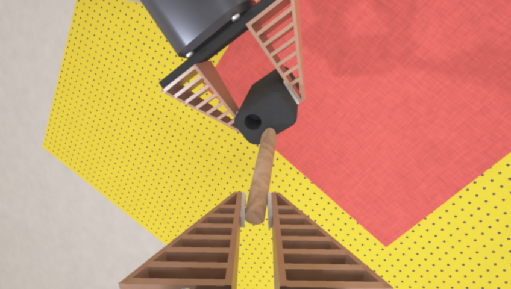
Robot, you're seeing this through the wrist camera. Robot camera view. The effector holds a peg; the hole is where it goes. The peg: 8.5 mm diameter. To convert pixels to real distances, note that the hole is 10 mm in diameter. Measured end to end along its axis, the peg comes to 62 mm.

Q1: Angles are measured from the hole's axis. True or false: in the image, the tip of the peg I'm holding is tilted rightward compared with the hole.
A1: False
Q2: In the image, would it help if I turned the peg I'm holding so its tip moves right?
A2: Yes
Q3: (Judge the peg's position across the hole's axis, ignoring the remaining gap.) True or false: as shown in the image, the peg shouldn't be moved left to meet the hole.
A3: False
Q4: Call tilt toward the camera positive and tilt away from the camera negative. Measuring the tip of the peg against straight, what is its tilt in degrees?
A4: +8°
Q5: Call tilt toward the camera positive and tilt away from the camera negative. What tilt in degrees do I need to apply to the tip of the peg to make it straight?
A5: -8°
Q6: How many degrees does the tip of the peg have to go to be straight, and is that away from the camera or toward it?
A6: 8°, away from the camera
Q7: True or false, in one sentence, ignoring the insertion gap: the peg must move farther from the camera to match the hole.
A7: False, it must not move farther from the camera.
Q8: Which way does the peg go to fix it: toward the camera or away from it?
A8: Toward the camera, 1.1 mm.
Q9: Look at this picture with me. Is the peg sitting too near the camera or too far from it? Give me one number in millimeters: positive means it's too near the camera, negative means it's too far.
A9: -1.1 mm
